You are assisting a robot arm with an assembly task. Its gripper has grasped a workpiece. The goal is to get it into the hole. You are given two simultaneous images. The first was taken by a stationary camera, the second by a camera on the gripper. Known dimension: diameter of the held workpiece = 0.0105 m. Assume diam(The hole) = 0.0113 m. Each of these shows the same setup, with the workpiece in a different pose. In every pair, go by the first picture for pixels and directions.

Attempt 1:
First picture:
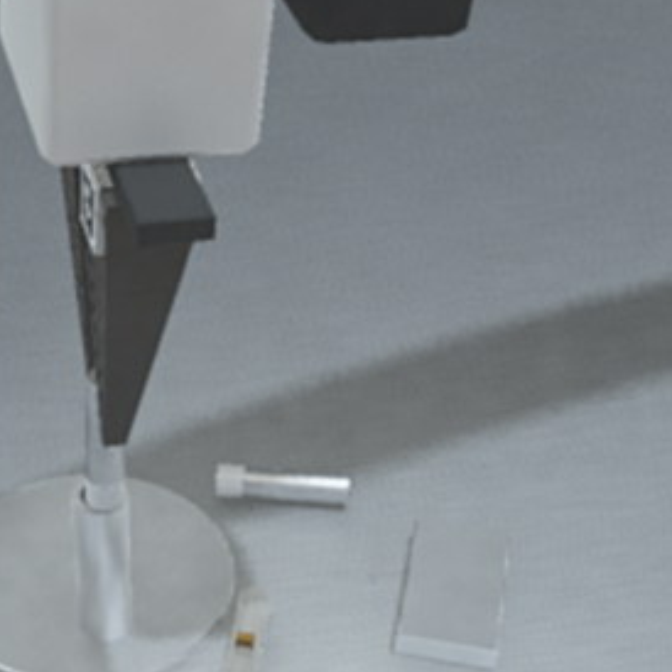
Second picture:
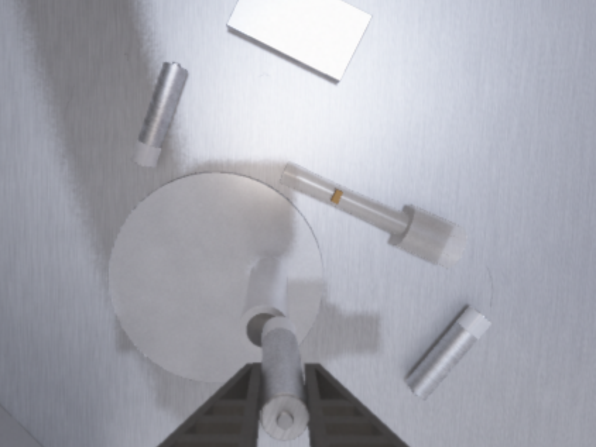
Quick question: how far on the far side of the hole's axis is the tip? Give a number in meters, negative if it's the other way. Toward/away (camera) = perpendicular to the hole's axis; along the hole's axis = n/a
-0.0047
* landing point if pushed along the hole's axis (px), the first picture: (104, 505)

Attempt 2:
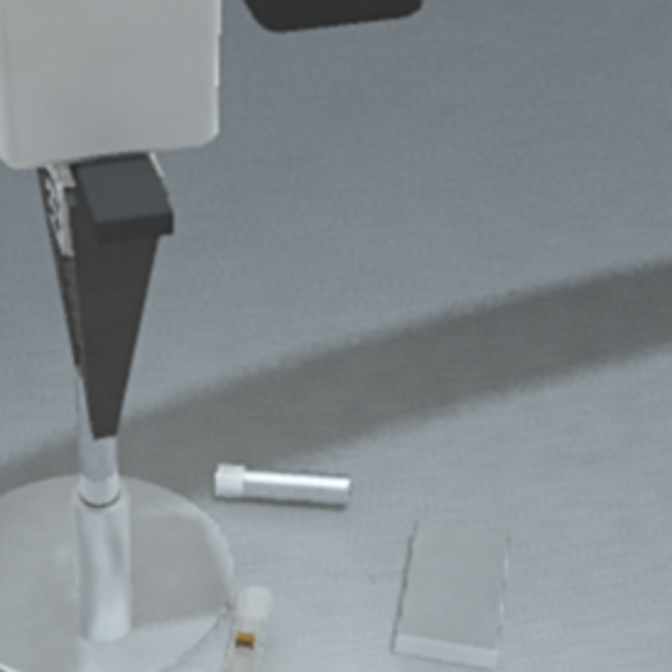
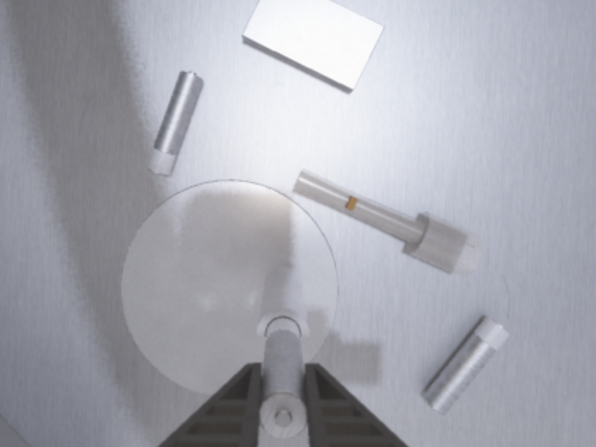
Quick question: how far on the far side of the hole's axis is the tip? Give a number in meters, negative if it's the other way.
0.0000
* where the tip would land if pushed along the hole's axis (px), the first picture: (99, 494)

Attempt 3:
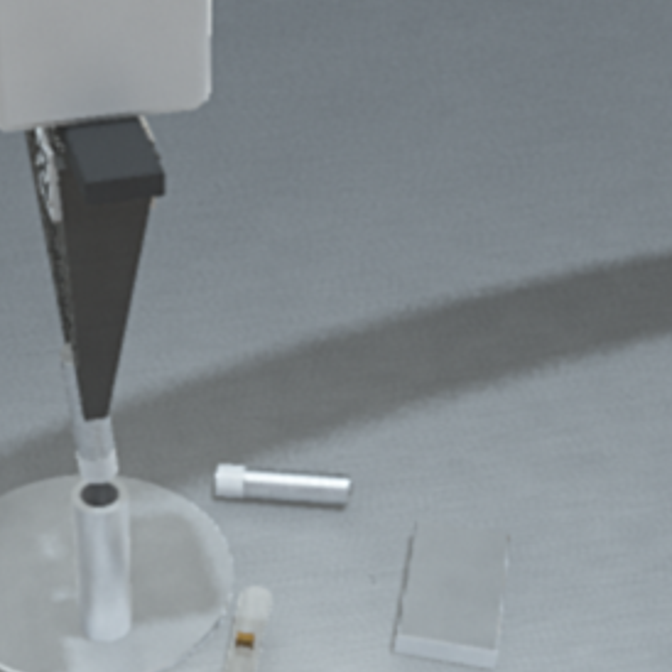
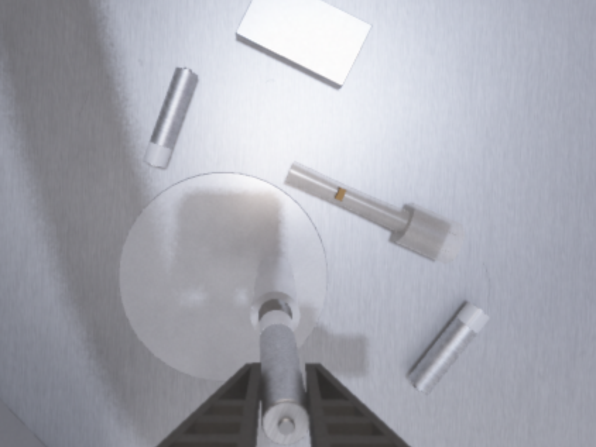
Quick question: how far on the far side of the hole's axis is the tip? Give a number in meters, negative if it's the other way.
-0.0001
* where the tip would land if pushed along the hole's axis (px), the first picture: (100, 494)

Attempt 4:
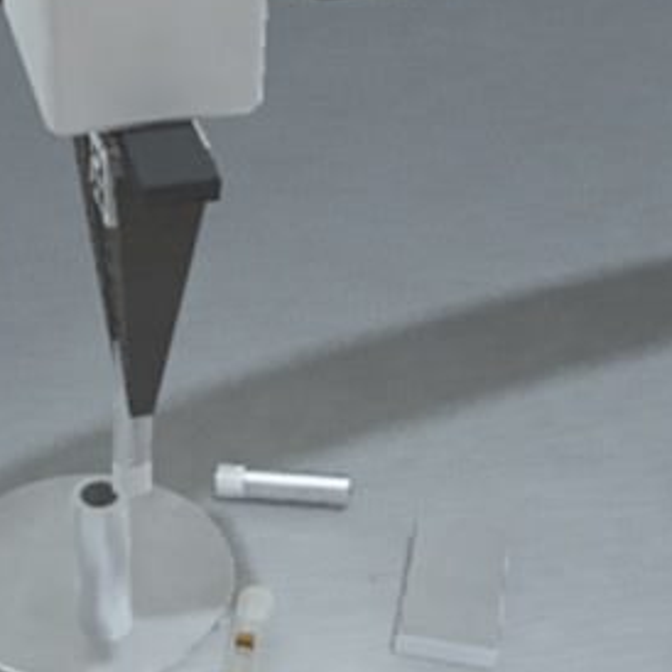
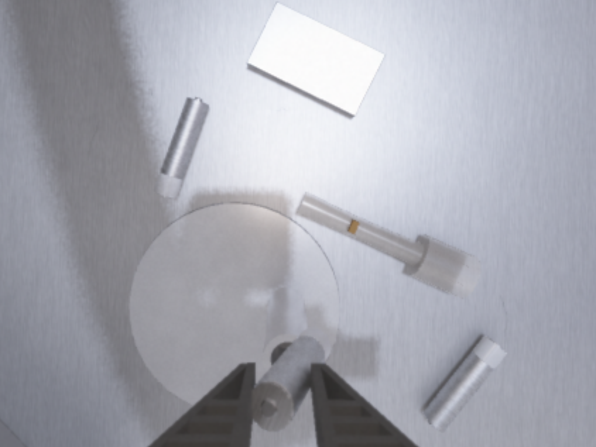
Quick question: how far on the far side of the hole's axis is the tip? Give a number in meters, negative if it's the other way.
-0.0064
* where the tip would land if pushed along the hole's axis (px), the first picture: (131, 508)

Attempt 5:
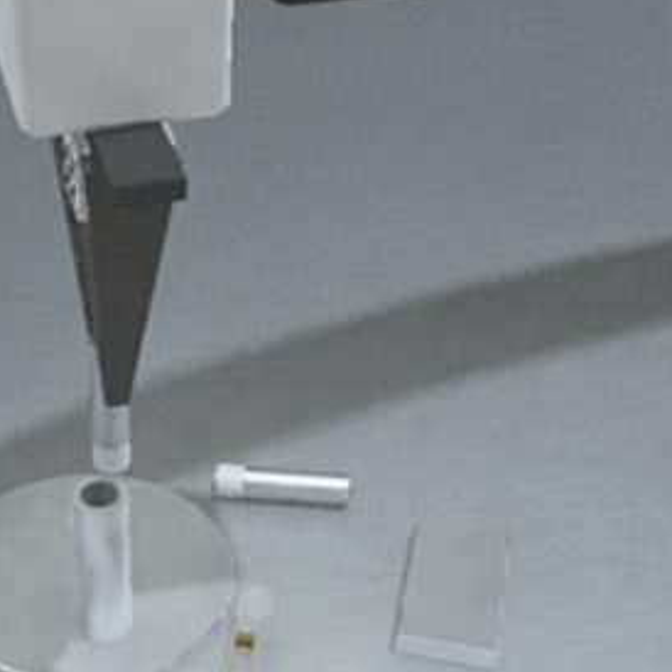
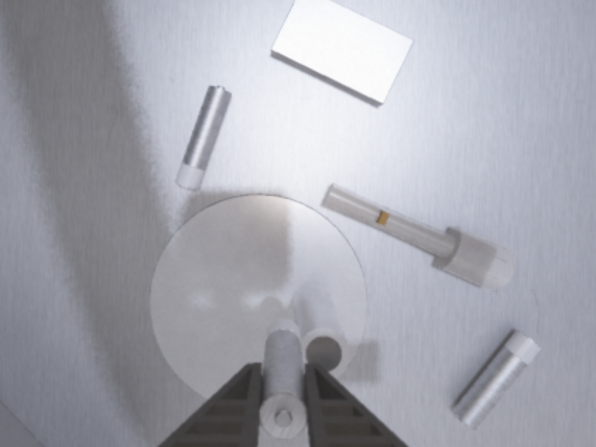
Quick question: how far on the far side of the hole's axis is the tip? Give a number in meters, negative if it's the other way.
0.0134
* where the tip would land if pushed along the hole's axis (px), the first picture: (111, 462)

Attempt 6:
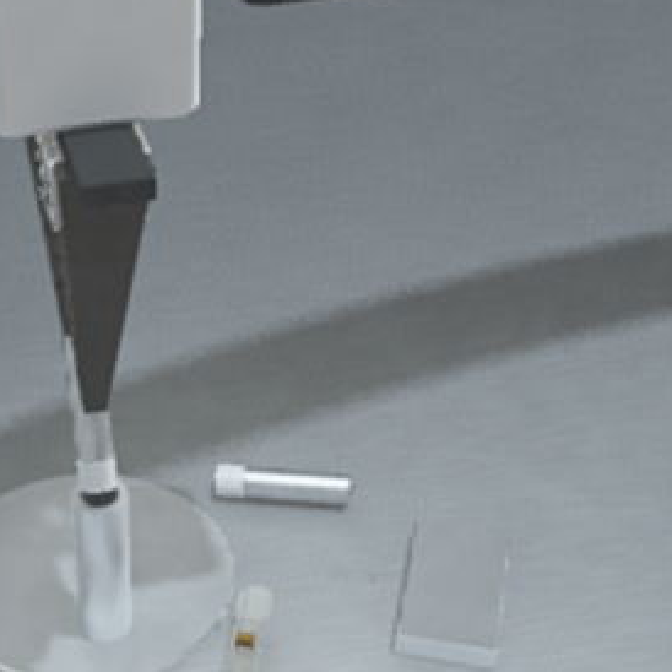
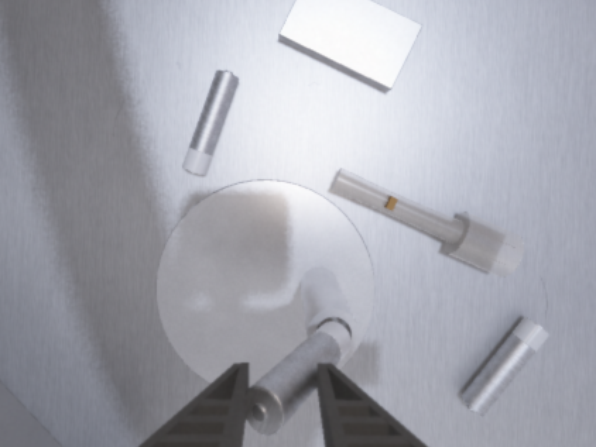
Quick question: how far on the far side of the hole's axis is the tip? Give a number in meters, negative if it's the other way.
-0.0002
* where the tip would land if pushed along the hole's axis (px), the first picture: (99, 494)
